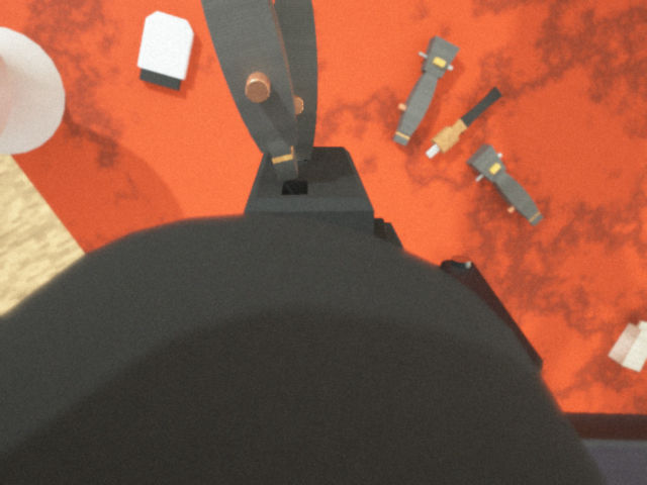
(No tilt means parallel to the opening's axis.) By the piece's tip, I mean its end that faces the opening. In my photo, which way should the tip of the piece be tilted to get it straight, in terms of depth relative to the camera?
Toward the camera
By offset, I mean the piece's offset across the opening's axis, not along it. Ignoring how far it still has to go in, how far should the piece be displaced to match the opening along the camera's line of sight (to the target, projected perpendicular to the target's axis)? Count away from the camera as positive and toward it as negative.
-5.2 mm
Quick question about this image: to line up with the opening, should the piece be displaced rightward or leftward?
It should be displaced rightward.
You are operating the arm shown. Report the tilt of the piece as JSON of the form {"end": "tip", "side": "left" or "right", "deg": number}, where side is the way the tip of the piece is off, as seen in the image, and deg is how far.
{"end": "tip", "side": "right", "deg": 13.7}
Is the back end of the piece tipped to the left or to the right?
left
